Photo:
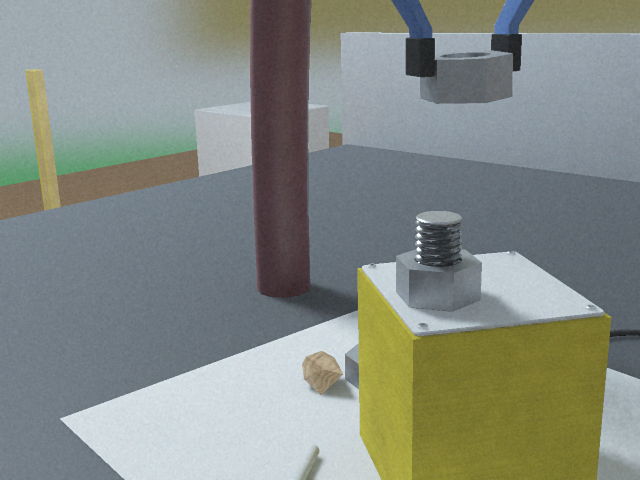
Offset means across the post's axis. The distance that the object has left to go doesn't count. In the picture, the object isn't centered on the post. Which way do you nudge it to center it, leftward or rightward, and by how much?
Leftward, 12 mm
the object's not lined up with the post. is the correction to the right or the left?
to the left
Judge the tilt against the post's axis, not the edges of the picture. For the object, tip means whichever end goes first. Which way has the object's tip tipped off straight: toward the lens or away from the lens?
Away from the lens, by 1.7°.
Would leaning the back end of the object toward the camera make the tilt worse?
Yes
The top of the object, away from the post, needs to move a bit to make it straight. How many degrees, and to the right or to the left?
1.7° to the right
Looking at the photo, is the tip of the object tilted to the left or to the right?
To the right.
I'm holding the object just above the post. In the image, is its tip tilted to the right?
Yes
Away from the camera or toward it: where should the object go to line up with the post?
Toward it
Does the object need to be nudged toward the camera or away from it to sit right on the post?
Toward it
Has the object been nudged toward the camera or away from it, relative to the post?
Away from it
